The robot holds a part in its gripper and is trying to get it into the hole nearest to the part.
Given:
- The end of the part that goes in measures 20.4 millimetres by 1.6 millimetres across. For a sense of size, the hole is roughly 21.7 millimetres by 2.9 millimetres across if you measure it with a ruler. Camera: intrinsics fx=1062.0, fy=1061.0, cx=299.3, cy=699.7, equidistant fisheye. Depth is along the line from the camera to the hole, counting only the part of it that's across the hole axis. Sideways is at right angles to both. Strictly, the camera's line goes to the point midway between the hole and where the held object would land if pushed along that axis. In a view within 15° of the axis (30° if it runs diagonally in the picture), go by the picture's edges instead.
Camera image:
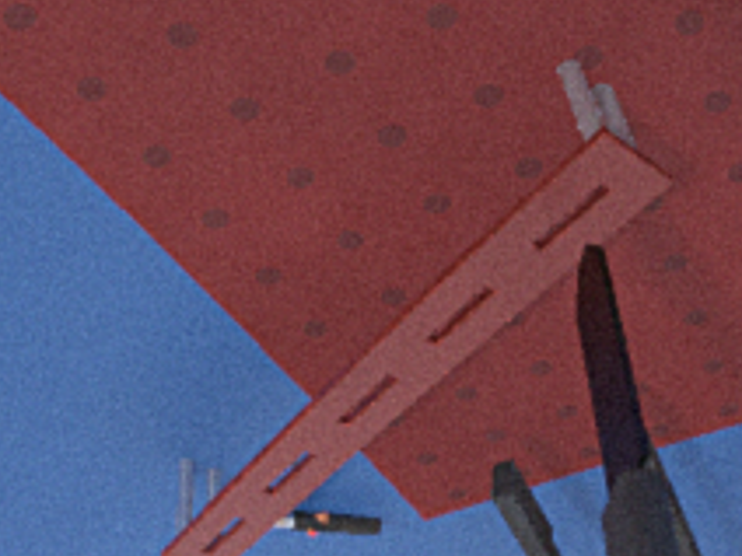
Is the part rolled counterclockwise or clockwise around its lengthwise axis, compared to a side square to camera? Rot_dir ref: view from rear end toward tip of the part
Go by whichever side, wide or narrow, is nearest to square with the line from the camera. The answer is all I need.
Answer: clockwise
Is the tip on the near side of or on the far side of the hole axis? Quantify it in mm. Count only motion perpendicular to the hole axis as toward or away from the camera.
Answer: 0 mm
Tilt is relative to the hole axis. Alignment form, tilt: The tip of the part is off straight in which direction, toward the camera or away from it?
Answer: The tip is off straight by 2° away from the camera.
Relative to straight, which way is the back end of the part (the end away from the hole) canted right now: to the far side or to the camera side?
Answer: Camera side
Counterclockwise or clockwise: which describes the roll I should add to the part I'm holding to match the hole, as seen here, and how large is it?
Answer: Clockwise, 33°.
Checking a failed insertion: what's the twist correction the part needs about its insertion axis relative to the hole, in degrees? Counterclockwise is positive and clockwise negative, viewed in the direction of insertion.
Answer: -33°
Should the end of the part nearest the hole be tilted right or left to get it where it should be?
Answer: left
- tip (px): x=583, y=256
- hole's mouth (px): x=571, y=219
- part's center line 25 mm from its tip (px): x=602, y=343
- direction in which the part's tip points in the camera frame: [0.02, -0.91, 0.41]
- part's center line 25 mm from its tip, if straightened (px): x=608, y=345
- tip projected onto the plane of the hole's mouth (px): x=572, y=219
